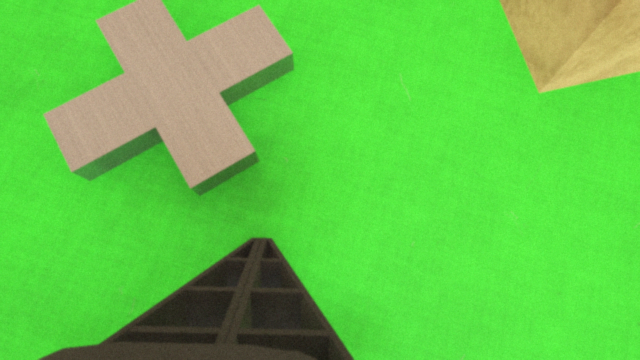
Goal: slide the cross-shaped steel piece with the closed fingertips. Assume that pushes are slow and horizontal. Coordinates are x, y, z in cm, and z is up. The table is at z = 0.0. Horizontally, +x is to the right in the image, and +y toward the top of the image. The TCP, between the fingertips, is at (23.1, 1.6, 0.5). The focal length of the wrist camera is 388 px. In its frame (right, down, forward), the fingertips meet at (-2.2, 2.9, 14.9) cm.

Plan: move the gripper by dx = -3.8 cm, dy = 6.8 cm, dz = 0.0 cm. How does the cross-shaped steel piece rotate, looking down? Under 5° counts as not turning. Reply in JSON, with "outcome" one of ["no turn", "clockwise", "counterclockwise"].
{"outcome": "no turn"}
